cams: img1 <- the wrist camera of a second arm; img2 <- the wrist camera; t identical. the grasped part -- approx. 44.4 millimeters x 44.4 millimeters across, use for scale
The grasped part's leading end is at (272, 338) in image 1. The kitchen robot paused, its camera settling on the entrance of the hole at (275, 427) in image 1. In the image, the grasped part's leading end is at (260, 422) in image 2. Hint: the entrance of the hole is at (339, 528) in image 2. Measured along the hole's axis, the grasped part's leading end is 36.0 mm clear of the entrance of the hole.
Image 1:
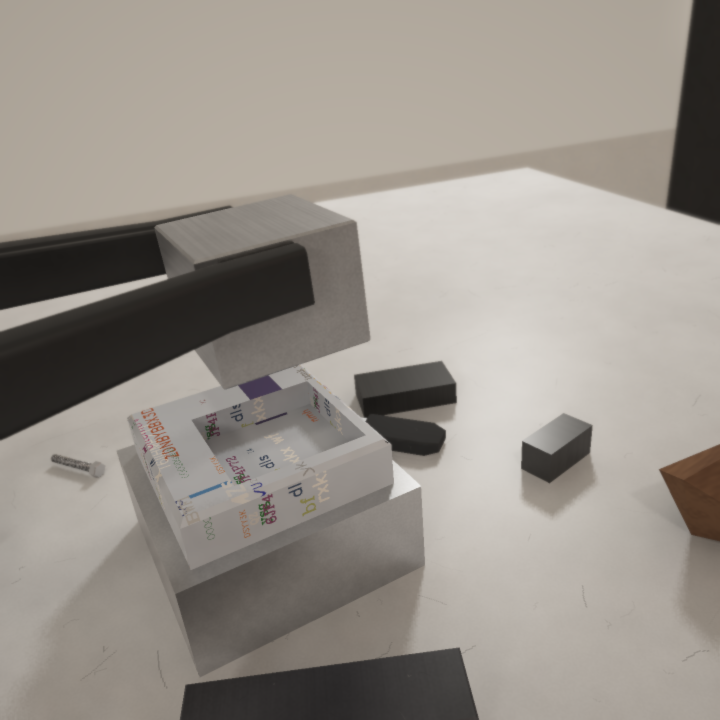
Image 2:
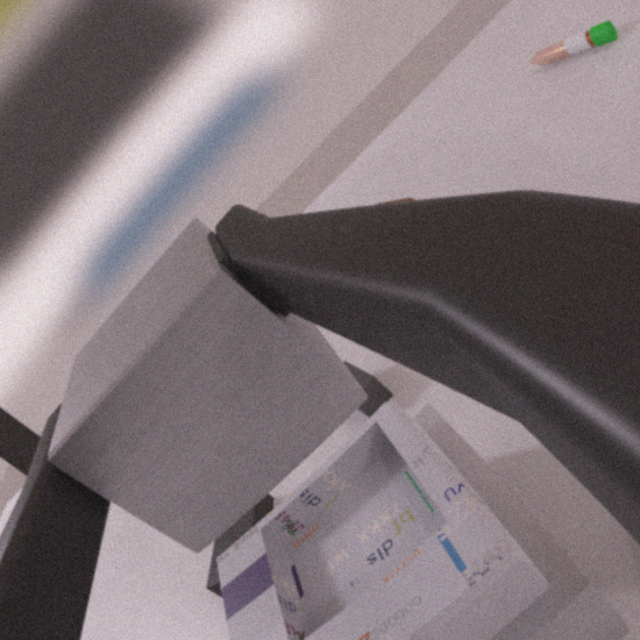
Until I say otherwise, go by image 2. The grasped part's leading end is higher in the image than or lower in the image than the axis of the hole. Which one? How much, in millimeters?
8.3 mm higher

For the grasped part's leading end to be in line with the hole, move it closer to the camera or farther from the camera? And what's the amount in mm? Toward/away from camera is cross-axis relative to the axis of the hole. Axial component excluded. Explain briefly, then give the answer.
Image 2: leading end at (260, 422), hole at (339, 528)
Image 1: leading end at (272, 338), hole at (275, 427)
Let g be the gap along the axis, d the offset away from image 2's camera, and s the offset downward in image 2
s ≈ -8.3 mm
In image 2 it looks 26.9 mm out along the axis: 0.78 g + 0.63 d + 0.02 s = 26.9
In image 1 it looks 3.6 mm across the axis (right is positive): 0.82 d - 0.57 s = 3.6
Solving: g = 35.8 mm, d = -1.4 mm
So: 1.4 mm farther

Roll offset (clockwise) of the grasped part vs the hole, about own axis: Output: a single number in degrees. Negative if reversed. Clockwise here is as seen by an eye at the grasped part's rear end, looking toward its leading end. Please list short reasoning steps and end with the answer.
Across its leading end, its midline runs from (194, 486) to (331, 351)
Matched to the hole, that would run from (194, 488) to (330, 350)
So it's rolled about 1° clockwise
So: 1
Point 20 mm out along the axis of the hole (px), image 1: (266, 375)
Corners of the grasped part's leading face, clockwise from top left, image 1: (185, 335), (308, 299), (367, 341), (225, 389)
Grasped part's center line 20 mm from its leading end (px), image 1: (260, 276)
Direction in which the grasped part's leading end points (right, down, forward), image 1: [0.11, 0.88, 0.46]
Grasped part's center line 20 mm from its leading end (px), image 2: (190, 369)
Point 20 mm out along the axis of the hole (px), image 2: (285, 488)
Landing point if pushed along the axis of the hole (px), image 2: (363, 502)
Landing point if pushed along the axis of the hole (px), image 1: (288, 437)
